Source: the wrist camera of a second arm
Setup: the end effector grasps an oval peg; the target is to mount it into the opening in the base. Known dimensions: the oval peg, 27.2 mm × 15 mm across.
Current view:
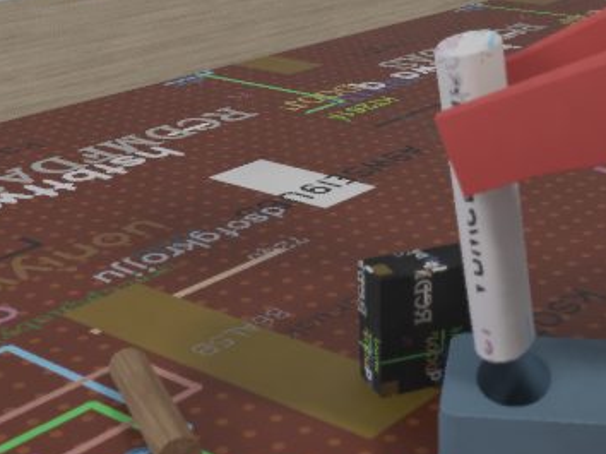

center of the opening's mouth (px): [513, 376]
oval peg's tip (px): [505, 341]
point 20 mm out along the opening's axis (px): [517, 303]
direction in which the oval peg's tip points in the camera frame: [0.17, 0.89, 0.43]
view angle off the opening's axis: 62.0°
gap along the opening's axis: 8 mm
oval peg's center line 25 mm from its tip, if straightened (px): [510, 248]
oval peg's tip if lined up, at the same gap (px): [515, 349]
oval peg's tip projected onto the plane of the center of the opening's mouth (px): [503, 368]
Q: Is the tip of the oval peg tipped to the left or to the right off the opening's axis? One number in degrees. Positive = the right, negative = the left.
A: 9.2
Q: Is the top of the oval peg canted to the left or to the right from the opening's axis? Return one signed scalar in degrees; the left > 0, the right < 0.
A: 9.2
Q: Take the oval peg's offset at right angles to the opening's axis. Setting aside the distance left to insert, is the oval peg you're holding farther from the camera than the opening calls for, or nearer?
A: Farther
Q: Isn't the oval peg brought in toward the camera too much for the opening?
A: No
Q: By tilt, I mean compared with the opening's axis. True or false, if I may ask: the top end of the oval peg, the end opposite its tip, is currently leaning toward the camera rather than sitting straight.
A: False
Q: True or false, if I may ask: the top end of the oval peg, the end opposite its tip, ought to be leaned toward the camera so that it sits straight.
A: True
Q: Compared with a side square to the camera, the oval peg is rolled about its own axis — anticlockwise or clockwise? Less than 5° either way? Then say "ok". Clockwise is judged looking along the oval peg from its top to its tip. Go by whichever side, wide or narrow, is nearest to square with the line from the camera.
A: clockwise
